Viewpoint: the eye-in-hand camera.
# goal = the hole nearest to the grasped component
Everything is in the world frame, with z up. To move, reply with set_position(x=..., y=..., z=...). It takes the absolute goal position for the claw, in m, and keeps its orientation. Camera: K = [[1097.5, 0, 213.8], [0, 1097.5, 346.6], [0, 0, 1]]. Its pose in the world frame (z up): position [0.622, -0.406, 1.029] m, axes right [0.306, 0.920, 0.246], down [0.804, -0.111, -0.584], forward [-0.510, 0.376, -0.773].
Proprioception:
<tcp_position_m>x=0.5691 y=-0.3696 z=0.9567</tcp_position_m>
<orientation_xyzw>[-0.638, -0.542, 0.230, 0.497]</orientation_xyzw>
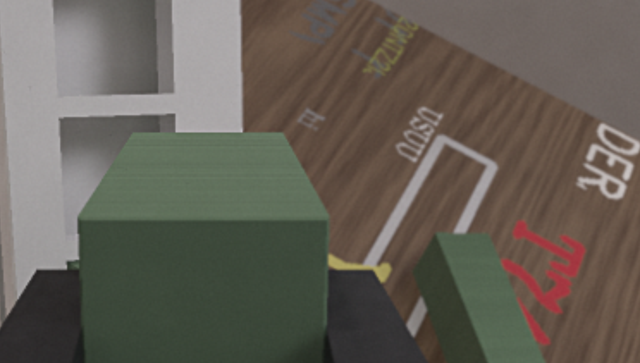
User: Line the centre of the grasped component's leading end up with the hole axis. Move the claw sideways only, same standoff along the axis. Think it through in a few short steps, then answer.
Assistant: Now at x=0.5691 y=-0.3696 z=0.9567
Move by x=-0.0005 y=0.0020 z=0.0006
x: 0.5691 - 0.0005 = 0.5686
y: -0.3696 + 0.0020 = -0.3676
z: 0.9567 + 0.0006 = 0.9573
So: set_position(x=0.5686, y=-0.3676, z=0.9573)
